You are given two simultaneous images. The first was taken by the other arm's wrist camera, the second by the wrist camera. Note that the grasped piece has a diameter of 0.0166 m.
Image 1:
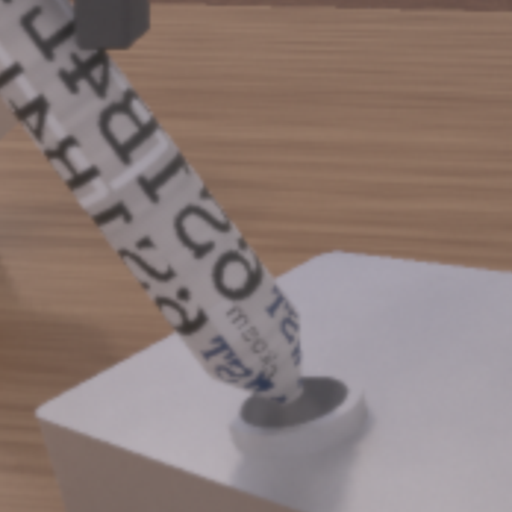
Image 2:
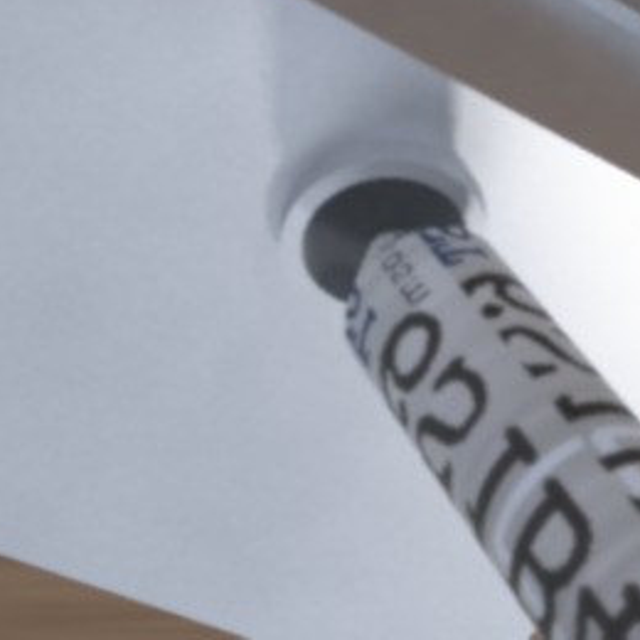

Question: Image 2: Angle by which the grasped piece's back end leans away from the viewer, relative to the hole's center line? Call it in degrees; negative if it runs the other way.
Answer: -3

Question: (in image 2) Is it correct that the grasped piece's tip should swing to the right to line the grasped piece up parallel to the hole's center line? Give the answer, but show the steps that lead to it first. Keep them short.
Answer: Tip at [385, 249]
30 mm back along its center line: [516, 423]
If it were straight, that would be at [392, 463]
The difference has a component of 126.0 px to the right
At about 11.59 px/mm, that's 126.0 / 11.59 = 10.9 mm
Its back end leans asin(10.9 / 30) = 21° that way, so its tip points to the left
Final answer: Yes

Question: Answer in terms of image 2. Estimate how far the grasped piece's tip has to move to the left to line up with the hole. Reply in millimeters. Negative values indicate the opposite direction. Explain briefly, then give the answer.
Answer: Tip at [385, 249], hole at [385, 244]
Gap along the axis ≈ 0.9 mm
Pushed straight in, it lands at [385, 244]
Its miss has a component of 0.1 px to the left
Scale that way ≈ 9.96 px/mm
Offset = 0.1 / 9.96 = 0.0 mm
Final answer: 0.0
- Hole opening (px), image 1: [293, 401]
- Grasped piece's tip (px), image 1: [291, 396]
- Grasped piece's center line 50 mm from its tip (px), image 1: [96, 132]
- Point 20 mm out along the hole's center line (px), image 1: [261, 279]
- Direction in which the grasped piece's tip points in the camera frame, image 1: [0.59, 0.80, 0.08]
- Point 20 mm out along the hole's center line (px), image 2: [390, 377]
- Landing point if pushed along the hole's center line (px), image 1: [293, 401]
